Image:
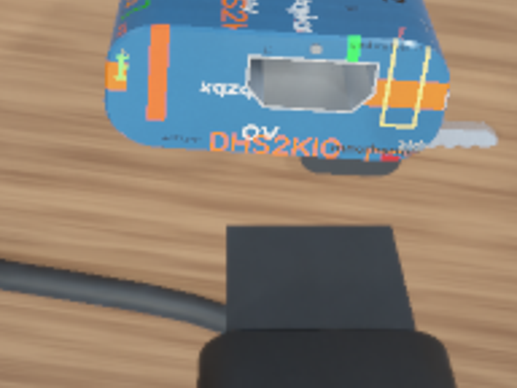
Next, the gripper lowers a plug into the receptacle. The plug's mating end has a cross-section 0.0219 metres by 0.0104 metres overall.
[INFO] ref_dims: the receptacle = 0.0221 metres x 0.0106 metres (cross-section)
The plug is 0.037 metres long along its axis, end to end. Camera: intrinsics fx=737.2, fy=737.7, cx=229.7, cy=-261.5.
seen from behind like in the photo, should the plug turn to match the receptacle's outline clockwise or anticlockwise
clockwise
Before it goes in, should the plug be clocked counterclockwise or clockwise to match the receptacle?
clockwise
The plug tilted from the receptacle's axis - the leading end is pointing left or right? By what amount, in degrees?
left, 1°
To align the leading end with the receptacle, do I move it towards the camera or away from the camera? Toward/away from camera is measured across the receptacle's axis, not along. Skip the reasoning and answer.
away
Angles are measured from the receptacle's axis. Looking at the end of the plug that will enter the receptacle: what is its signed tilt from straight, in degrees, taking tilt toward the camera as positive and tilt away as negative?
-4°
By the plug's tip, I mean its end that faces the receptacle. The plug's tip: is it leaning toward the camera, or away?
away
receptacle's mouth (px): [310, 85]
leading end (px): [307, 254]
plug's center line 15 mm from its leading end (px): [321, 375]
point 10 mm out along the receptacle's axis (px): [316, 132]
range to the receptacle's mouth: 14.5 cm
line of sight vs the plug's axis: 50°
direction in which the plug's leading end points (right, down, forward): [-0.01, -0.26, 0.96]
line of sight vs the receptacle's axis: 44°
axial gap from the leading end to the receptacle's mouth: 31.8 mm
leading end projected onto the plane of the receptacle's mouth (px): [291, 75]
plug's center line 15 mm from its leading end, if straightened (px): [319, 382]
